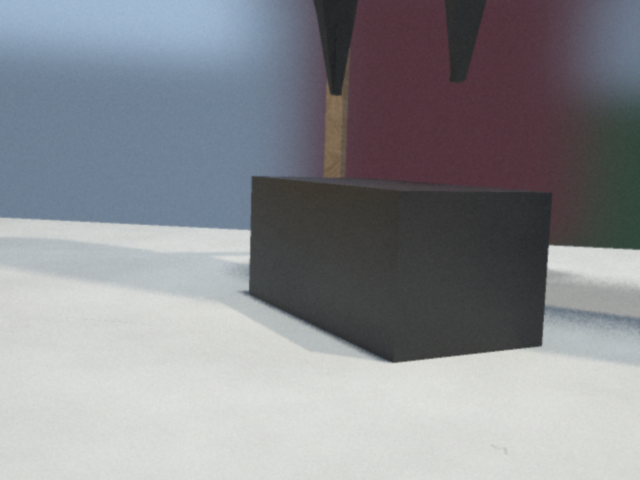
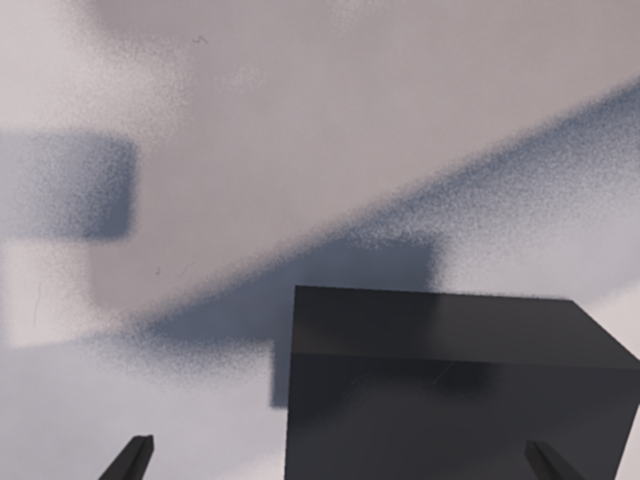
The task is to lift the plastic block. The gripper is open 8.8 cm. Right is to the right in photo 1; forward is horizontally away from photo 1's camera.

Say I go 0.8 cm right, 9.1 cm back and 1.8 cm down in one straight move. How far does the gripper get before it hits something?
All the way
